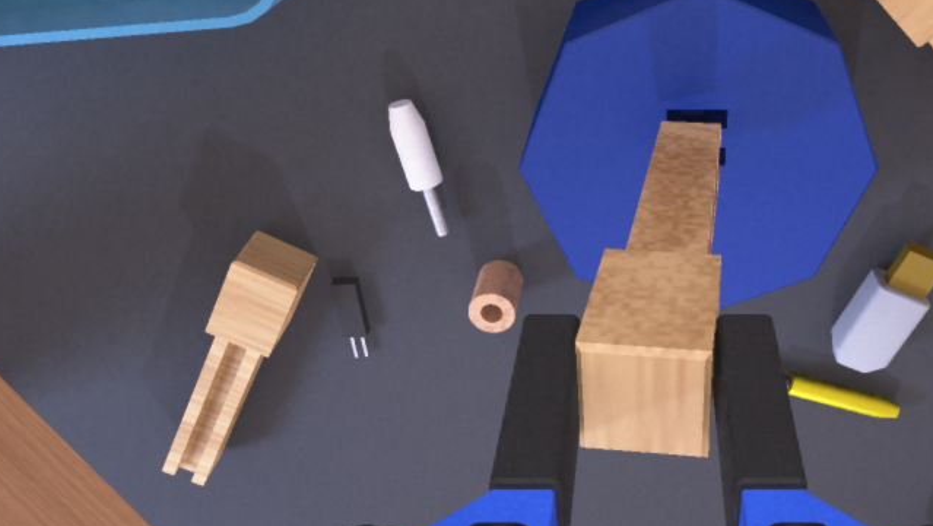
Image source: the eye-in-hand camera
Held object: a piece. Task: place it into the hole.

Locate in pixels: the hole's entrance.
(696, 137)

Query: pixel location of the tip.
(691, 149)

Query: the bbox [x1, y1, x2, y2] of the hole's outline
[665, 109, 727, 165]

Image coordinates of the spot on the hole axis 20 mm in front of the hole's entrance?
(700, 171)

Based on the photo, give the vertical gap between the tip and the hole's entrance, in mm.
8.6 mm

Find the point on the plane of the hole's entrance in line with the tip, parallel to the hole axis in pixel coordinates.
(689, 135)

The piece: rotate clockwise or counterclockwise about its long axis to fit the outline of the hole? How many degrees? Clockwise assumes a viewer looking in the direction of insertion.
0.0°

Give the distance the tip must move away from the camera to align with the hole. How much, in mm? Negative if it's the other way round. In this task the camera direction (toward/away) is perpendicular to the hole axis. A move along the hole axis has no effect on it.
0.9

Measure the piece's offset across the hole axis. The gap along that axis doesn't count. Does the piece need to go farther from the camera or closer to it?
Farther from the camera, by 0.9 mm.

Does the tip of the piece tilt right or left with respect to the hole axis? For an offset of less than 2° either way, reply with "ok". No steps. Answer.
right

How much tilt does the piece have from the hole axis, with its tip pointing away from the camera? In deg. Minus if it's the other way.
1.4
